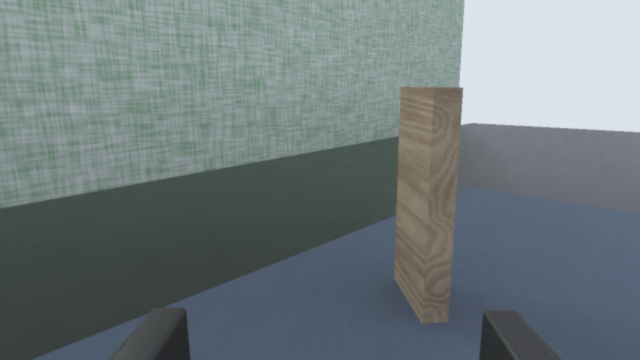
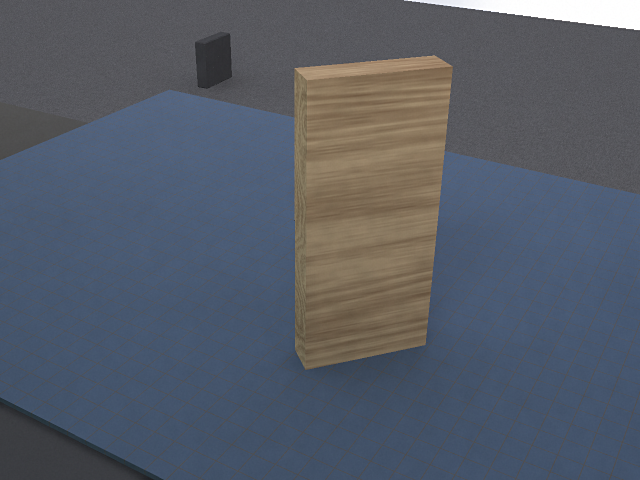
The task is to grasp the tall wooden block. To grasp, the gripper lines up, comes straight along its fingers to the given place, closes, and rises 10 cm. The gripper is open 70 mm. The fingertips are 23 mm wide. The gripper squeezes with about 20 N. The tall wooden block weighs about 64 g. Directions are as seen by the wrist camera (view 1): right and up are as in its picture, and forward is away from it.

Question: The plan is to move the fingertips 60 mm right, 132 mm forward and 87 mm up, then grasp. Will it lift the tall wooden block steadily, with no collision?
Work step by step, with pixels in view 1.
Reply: Open fingertips: (370, 100) and (497, 99)
Their height above the table: 120 mm
Way in: clear.
The fingers overlap it by 28 mm from their tips.
Width at the pads: 17 mm
Once gripped, the pads press on it head-on.
Weight: about 64 g
Center of mass: (423, 198)
The pads can hold that.
Answer: Yes.

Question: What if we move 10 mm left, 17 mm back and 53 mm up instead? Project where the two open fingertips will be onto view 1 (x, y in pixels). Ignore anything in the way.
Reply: (118, 132) and (461, 130)

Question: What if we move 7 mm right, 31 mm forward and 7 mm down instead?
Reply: (243, 338) and (465, 340)

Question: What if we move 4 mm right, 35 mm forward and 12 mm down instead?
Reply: (233, 348) and (449, 350)

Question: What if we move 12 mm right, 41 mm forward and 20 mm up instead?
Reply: (262, 246) and (469, 247)

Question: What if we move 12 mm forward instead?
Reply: (204, 337) and (461, 339)
